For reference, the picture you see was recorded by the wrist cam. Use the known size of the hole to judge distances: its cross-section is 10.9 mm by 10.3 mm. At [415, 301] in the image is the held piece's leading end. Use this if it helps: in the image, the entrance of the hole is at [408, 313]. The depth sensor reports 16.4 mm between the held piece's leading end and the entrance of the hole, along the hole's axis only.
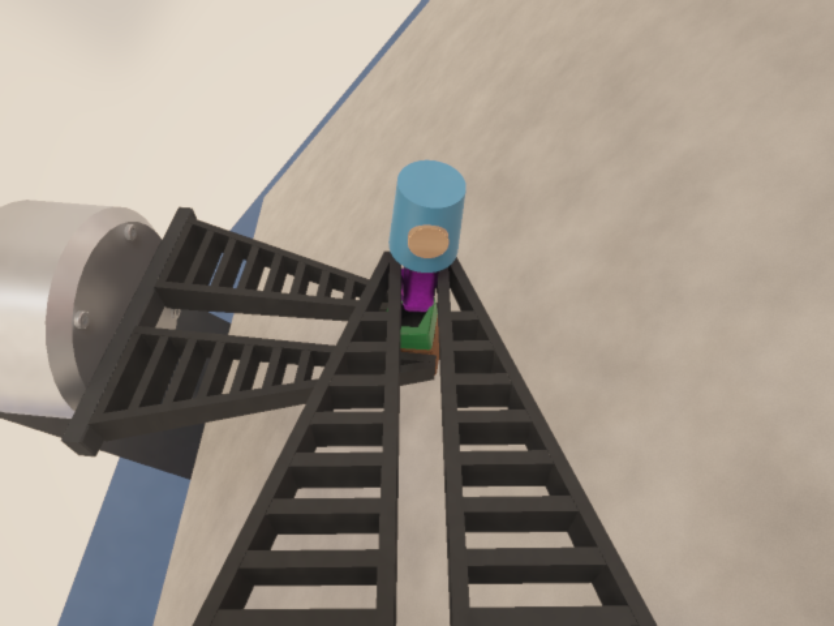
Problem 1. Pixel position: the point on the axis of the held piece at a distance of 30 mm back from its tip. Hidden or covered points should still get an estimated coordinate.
[427, 212]

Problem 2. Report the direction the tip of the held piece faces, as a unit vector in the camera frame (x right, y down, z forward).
[-0.09, 0.65, 0.75]

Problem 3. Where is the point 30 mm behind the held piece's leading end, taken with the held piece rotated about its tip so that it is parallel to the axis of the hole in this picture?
[399, 217]

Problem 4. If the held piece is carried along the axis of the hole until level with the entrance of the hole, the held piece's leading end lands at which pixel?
[423, 336]

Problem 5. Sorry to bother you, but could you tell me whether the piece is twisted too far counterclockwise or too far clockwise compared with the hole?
Counterclockwise

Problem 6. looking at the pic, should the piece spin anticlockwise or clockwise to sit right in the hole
clockwise

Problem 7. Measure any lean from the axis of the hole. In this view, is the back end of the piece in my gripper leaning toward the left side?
No

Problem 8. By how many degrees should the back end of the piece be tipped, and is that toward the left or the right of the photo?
13°, toward the left.

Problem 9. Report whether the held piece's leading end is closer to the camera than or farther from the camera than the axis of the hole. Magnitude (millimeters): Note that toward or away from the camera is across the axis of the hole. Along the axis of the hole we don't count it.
closer, 9.4 mm

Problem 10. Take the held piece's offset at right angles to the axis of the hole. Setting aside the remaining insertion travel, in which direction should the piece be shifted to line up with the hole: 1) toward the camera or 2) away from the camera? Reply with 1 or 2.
2

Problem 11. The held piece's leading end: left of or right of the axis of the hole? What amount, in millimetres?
right, 2.7 mm

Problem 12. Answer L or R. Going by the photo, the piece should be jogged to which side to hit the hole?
L

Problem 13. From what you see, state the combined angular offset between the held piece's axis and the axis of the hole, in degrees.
13°
